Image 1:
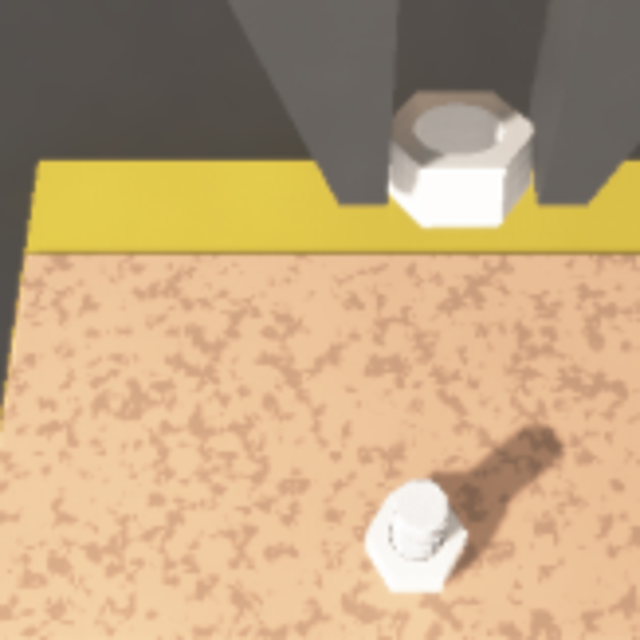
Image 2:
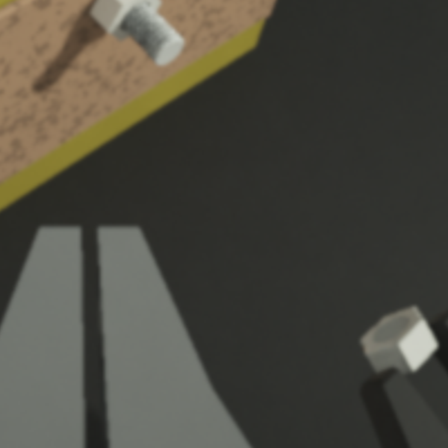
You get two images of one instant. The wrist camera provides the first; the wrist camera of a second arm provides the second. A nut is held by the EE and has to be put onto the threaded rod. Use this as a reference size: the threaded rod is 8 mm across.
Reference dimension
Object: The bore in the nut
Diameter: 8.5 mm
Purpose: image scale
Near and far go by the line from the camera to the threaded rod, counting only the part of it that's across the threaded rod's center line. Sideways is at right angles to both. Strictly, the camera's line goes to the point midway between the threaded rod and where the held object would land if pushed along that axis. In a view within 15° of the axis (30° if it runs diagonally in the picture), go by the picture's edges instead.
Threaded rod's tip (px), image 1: (420, 504)
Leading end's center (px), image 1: (456, 186)
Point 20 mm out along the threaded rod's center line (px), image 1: (427, 448)
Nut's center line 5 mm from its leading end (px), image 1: (458, 144)
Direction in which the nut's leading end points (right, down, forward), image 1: [0.01, 0.79, 0.62]
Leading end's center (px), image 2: (390, 329)
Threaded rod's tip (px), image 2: (170, 52)
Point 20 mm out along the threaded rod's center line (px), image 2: (232, 120)
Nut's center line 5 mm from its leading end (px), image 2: (401, 348)
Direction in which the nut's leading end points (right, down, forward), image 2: [-0.56, -0.83, 0.03]
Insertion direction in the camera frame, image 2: [-0.58, -0.74, 0.35]
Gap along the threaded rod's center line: 7.2 cm
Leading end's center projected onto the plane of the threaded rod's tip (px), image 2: (166, 68)
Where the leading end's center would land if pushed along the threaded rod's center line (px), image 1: (421, 467)

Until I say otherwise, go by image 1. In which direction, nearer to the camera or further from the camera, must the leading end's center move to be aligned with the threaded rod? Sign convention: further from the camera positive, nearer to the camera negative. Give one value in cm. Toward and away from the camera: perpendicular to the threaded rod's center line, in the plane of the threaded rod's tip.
-0.6

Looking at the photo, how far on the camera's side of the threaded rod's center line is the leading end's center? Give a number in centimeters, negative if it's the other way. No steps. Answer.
-0.6

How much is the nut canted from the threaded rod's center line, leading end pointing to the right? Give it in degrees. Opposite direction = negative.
3

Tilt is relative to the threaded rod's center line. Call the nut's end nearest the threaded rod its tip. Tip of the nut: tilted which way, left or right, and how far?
3° to the right

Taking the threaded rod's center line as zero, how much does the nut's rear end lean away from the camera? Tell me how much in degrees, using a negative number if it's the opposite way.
19

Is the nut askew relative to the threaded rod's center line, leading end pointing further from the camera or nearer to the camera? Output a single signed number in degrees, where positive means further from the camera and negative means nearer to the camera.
-19
